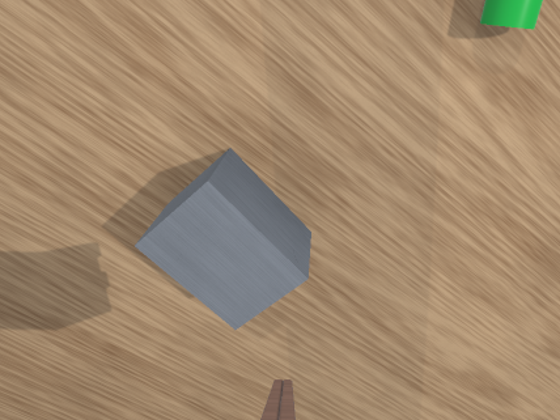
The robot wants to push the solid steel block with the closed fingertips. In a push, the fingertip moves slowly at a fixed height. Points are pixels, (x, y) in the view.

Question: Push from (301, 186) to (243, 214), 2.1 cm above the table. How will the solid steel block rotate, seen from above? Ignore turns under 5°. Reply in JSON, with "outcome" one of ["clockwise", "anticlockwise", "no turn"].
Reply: {"outcome": "anticlockwise"}
